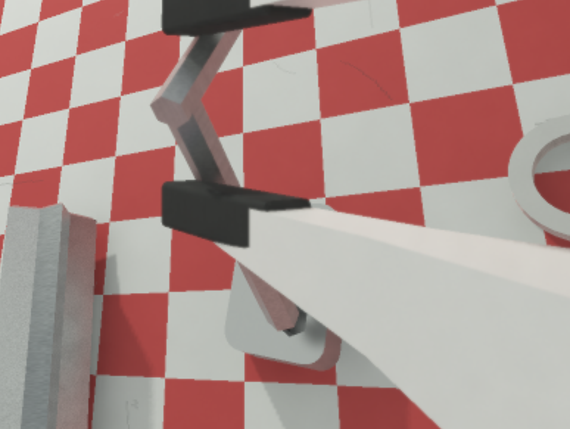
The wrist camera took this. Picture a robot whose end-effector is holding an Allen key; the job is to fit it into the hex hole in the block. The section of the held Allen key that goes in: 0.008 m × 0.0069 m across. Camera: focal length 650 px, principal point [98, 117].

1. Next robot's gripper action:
Swing the Allen key's rear end 24 degrees toward the bottom of the picture and 8 degrees to the near side, pivoting on its tip. Shift the Allen key 0.6 mm toward the top of the picture and 2.7 mm to the far side. Then slide it straight in.

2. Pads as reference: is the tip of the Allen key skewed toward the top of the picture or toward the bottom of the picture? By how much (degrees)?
down, 49 degrees

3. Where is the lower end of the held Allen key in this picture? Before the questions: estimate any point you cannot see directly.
[283, 318]

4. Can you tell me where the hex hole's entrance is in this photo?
[291, 319]

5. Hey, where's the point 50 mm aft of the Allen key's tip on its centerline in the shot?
[214, 175]

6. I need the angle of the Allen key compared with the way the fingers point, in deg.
75 degrees

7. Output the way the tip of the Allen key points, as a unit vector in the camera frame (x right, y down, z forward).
[0.43, 0.75, 0.50]

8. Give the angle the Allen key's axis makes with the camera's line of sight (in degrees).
38 degrees

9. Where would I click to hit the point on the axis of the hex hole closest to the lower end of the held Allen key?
[275, 311]

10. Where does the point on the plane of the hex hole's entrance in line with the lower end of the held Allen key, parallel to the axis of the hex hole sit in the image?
[300, 326]

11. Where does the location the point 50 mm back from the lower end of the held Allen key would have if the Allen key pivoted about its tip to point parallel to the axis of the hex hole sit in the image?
[186, 270]
